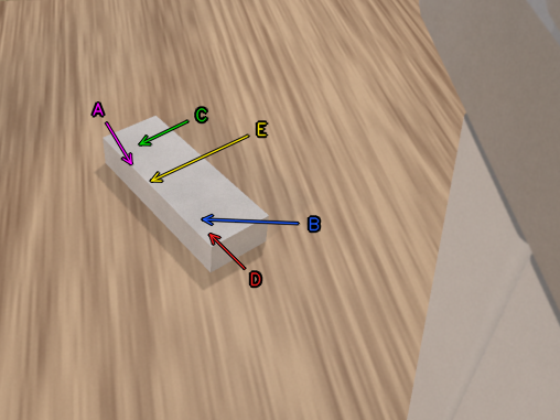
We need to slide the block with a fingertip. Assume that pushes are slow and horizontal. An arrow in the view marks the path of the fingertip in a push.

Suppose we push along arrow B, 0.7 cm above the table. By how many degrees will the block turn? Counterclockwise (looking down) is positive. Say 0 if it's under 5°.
-30
